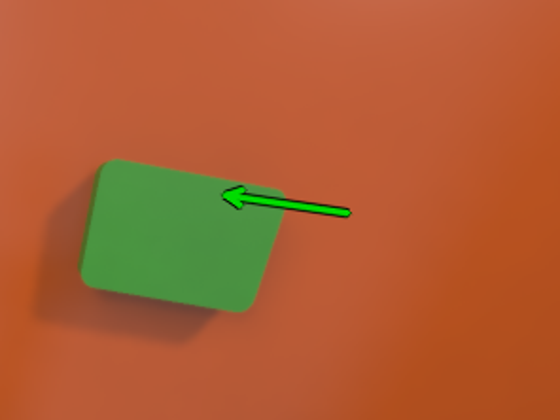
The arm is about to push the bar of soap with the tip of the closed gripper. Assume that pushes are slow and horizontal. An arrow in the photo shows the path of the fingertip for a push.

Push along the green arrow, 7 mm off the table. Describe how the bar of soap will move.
It slides, and turns counterclockwise by about 15° (seen from above).
